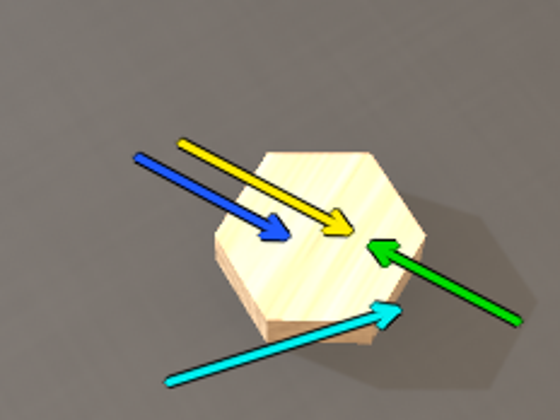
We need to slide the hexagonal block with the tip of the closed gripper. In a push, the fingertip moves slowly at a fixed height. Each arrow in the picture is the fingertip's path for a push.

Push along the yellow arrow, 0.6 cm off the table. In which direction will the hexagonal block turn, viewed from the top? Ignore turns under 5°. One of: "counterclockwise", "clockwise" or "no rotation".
clockwise
